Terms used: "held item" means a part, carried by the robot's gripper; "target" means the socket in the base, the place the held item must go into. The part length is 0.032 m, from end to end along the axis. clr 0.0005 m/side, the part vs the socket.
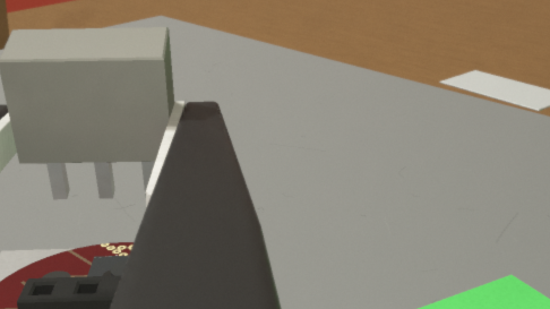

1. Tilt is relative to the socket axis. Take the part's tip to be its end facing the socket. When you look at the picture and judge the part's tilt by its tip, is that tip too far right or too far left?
The tip is too far right.

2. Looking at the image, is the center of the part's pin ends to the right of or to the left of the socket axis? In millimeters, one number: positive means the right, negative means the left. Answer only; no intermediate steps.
5

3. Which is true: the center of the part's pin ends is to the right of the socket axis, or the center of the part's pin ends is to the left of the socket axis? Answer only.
Right

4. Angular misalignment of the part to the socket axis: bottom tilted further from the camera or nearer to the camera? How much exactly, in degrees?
18 deg further

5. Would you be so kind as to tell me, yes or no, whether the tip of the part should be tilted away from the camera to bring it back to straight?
No
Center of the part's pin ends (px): [107, 193]
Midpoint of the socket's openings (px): [87, 286]
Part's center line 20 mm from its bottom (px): [94, 102]
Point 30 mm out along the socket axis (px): [72, 129]
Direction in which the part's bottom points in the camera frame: [0.02, 0.85, 0.52]
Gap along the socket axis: 18 mm
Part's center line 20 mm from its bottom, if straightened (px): [98, 84]
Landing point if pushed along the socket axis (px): [114, 284]
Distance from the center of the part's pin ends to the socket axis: 5 mm
